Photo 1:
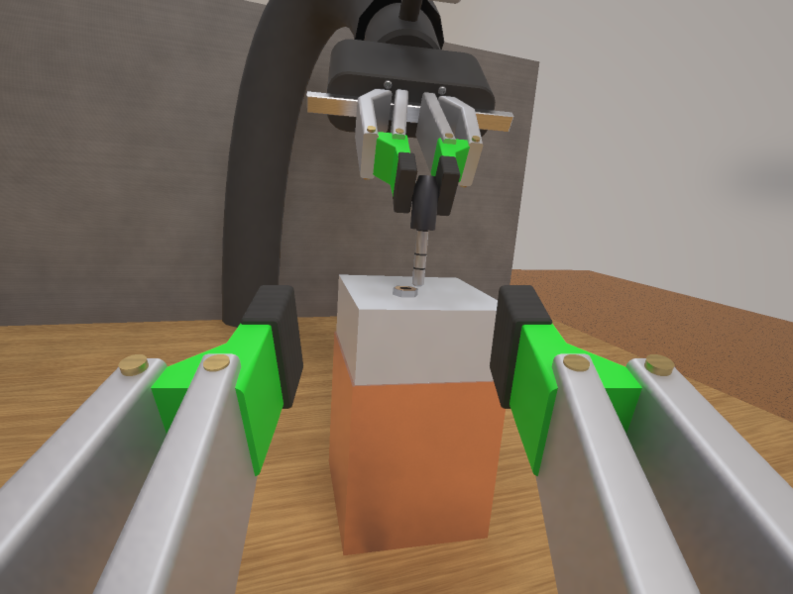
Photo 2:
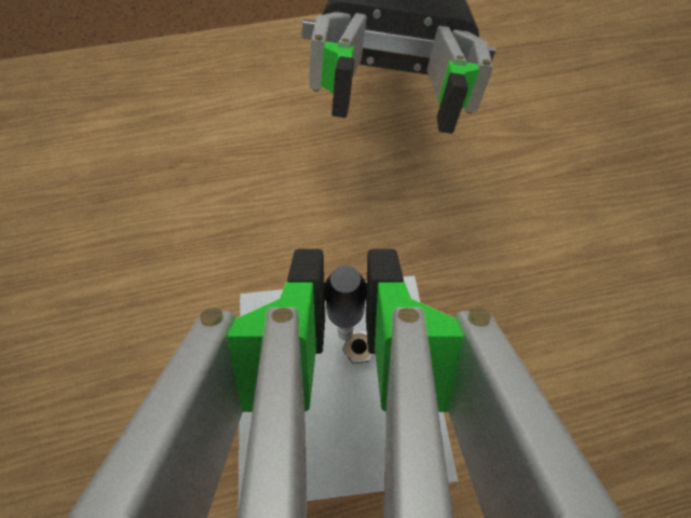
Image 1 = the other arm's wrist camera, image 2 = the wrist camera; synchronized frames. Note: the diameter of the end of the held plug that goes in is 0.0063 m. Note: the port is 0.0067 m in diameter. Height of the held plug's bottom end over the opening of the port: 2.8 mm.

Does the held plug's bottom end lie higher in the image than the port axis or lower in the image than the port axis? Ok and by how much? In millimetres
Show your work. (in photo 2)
Tip at (345, 333), port at (359, 346)
Gap along the axis ≈ 2.8 mm
Pushed straight in, it lands at (345, 335)
Its miss has a component of 11.1 px toward the top of the picture
Scale that way ≈ 2.36 px/mm
Offset = 11.1 / 2.36 = 4.7 mm
So: Higher, 4.7 mm
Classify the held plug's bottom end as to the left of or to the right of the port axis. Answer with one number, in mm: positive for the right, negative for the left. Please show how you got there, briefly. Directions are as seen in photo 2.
Tip at (345, 333), port at (359, 346)
Gap along the axis ≈ 2.8 mm
Pushed straight in, it lands at (345, 335)
Its miss has a component of 13.5 px to the left
Scale that way ≈ 2.38 px/mm
Offset = 13.5 / 2.38 = 5.7 mm
So: -5.7
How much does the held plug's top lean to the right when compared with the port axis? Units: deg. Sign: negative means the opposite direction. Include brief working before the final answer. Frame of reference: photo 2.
Tip at (345, 333)
50 mm back along its center line: (345, 287)
If it were straight, that would be at (345, 287)
The difference has a component of 0.0 px to the left
At about 3.33 px/mm, that's 0.0 / 3.33 = 0.0 mm
Its top leans asin(0.0 / 50) = 0° that way
So: 0
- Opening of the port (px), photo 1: (405, 288)
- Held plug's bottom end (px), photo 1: (417, 285)
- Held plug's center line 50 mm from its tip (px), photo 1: (426, 189)
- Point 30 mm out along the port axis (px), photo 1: (410, 232)
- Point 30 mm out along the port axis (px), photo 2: (361, 325)
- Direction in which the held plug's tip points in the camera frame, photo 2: [0.00, 0.45, 0.89]
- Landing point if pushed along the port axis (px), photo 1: (417, 290)
